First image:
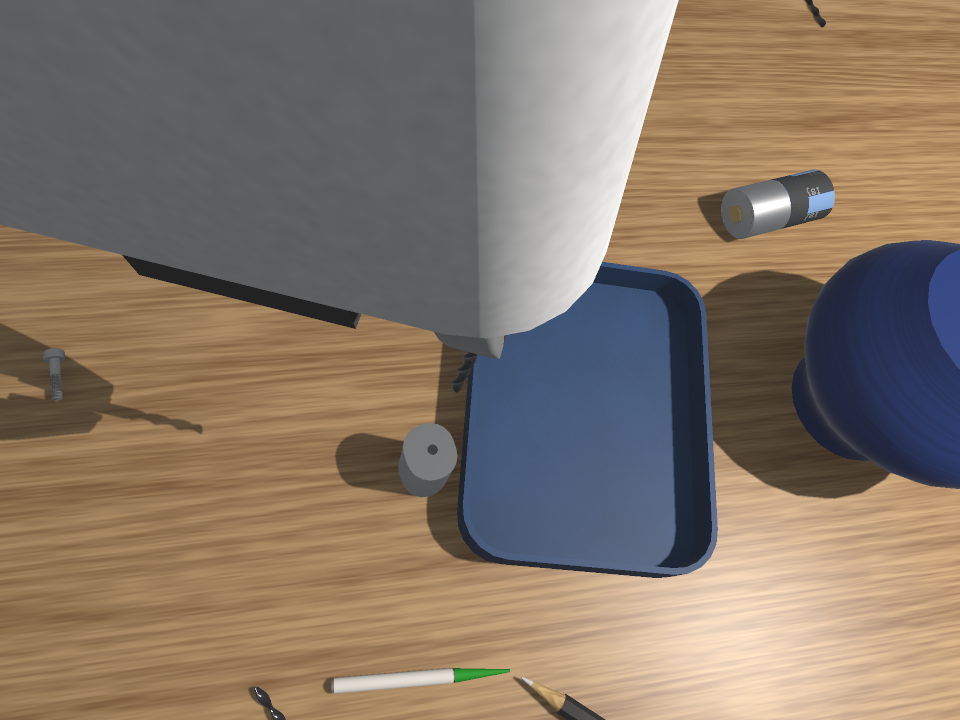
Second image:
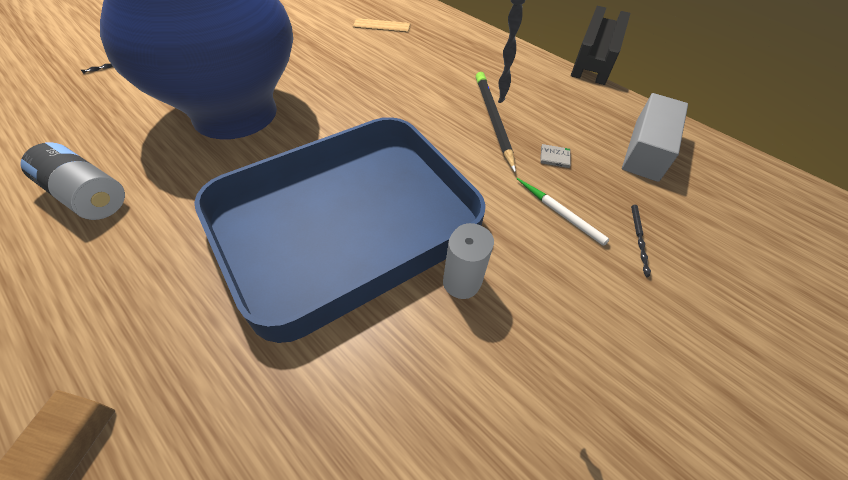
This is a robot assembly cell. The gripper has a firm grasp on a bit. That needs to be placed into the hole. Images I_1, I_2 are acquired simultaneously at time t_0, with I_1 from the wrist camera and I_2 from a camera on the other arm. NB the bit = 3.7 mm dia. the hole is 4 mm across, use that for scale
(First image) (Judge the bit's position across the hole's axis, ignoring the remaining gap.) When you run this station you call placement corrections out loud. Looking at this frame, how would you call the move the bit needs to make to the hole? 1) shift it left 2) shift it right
2

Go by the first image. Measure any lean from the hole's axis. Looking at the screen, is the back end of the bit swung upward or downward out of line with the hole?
upward

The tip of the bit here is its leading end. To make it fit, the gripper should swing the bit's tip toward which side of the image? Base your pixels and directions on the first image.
Right

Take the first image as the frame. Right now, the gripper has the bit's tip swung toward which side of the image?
Left
